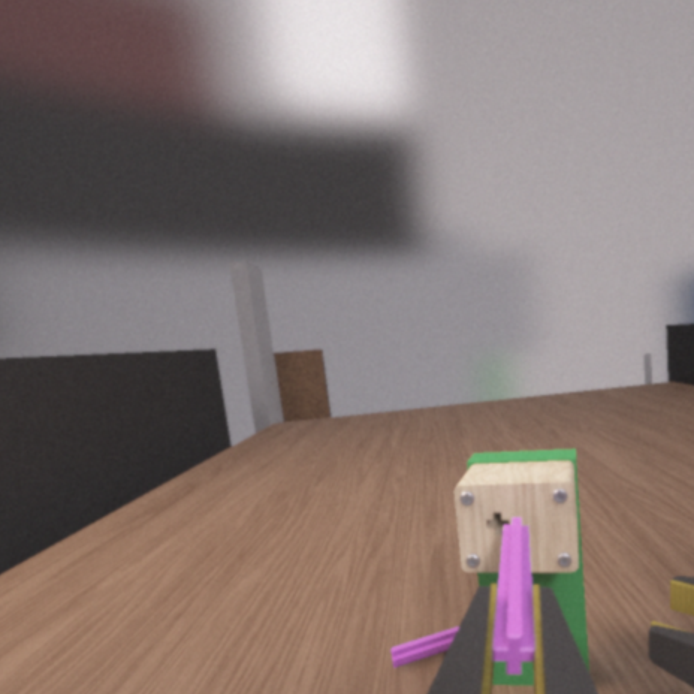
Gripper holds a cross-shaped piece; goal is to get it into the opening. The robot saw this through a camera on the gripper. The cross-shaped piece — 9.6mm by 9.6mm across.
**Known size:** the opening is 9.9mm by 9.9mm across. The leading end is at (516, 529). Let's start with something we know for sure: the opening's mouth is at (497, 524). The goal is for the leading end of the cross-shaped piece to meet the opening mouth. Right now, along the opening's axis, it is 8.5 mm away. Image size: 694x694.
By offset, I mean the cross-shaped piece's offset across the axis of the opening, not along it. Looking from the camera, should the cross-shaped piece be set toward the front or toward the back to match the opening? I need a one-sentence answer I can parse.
It should be set toward the back.
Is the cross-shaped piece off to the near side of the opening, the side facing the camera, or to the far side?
near
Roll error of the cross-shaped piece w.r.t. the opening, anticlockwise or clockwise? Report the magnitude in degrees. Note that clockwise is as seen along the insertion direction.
5 degrees clockwise
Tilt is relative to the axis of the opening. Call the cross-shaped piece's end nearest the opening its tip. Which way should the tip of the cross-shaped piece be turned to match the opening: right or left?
Right
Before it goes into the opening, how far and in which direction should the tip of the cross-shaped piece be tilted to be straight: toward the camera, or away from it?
5° toward the camera
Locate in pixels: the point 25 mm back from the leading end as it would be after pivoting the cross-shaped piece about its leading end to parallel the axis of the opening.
(506, 561)
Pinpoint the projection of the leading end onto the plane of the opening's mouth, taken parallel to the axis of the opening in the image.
(518, 520)
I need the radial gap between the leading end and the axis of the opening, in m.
0.0090
